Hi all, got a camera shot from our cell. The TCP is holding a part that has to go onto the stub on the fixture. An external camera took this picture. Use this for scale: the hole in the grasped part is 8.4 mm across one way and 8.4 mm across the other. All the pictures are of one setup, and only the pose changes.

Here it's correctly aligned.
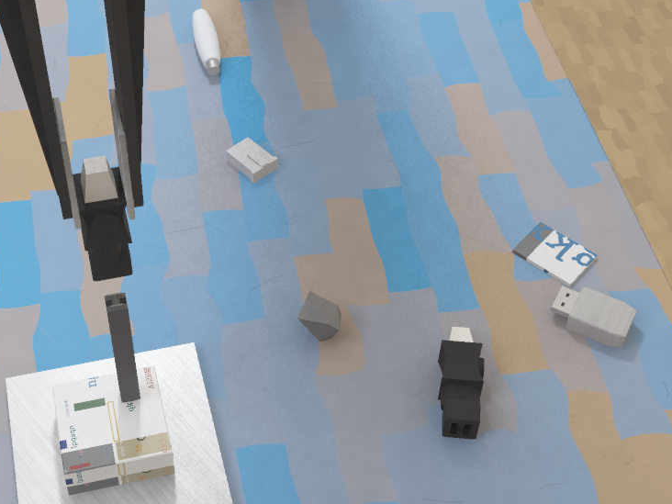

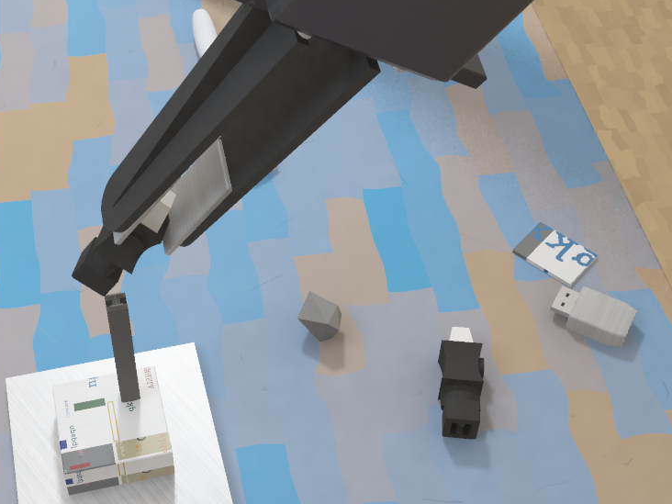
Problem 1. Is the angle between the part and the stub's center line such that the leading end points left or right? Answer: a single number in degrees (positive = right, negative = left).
-33
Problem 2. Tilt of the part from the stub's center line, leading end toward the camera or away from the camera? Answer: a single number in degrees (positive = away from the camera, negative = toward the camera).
9
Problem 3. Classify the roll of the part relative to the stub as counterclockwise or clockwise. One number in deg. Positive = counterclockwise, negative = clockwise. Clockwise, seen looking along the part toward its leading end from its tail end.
-26
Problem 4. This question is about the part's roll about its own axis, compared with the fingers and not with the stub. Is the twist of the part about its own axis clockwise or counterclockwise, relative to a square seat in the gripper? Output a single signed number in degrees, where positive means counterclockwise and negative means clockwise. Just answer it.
-26
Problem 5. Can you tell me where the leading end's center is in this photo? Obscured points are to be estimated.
(93, 273)
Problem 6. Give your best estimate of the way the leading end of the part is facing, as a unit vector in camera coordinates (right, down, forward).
[-0.57, 0.56, 0.60]
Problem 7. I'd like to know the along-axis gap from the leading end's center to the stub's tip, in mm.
16 mm

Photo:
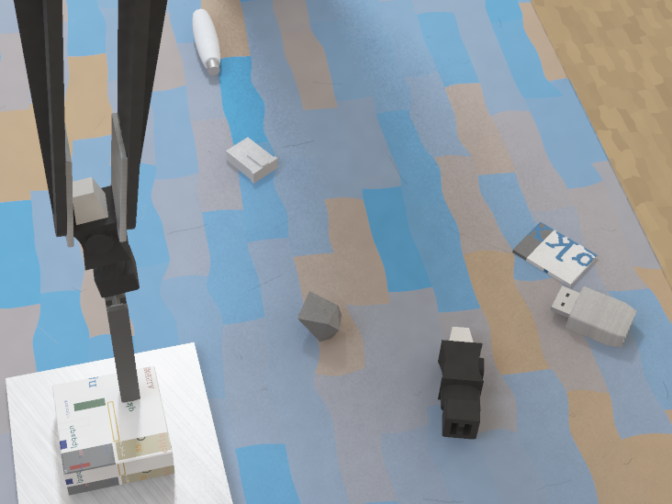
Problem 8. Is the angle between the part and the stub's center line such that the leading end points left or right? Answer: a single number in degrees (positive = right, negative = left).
9
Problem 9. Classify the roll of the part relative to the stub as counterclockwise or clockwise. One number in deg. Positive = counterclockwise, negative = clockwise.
-3
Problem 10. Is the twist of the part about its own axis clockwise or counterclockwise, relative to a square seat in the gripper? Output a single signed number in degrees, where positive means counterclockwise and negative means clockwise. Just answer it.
-3
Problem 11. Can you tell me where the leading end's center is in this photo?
(118, 279)
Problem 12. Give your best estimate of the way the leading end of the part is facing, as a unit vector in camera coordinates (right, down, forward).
[0.15, 0.66, 0.74]
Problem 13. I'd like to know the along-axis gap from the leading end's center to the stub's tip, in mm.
12 mm

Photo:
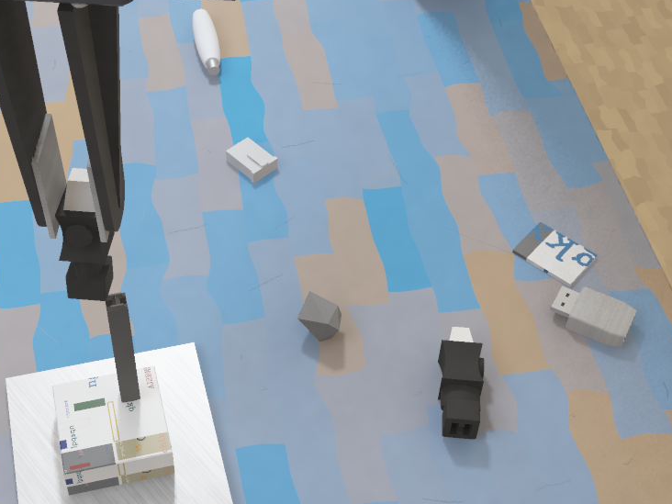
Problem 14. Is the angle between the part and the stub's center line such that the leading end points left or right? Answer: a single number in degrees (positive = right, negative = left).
-3
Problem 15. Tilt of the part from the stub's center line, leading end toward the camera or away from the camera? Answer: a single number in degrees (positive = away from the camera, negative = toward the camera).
-10
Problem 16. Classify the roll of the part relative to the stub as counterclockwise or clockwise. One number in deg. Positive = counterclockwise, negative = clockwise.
-19
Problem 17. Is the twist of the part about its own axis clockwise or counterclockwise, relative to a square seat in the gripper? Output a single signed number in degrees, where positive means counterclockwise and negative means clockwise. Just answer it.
0
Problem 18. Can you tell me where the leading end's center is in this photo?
(90, 287)
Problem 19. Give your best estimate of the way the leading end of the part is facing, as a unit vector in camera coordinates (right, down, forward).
[-0.02, 0.80, 0.60]
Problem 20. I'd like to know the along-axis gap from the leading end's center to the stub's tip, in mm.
11 mm

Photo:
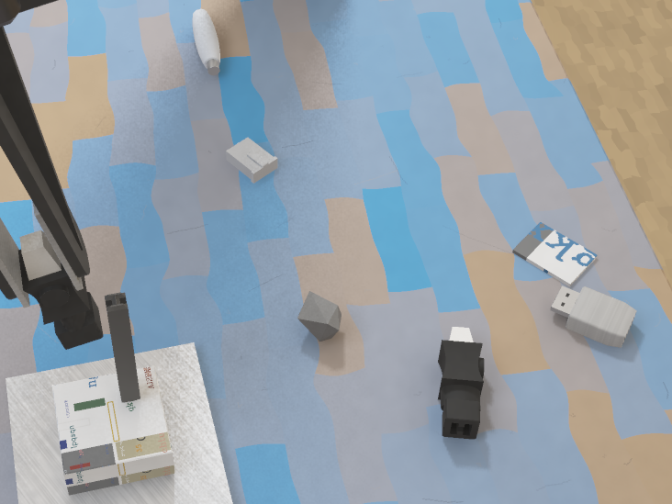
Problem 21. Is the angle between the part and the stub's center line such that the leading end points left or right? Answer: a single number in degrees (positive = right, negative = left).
12
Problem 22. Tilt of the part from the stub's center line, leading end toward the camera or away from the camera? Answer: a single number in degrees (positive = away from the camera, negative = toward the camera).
0
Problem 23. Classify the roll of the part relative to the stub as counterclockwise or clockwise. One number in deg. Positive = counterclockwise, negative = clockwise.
0
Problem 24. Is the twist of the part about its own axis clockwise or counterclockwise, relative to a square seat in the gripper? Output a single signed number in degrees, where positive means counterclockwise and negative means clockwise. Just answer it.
0
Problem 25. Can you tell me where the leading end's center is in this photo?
(81, 328)
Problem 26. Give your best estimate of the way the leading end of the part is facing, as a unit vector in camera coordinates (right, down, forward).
[0.20, 0.63, 0.75]
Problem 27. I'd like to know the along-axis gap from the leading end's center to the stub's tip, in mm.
11 mm
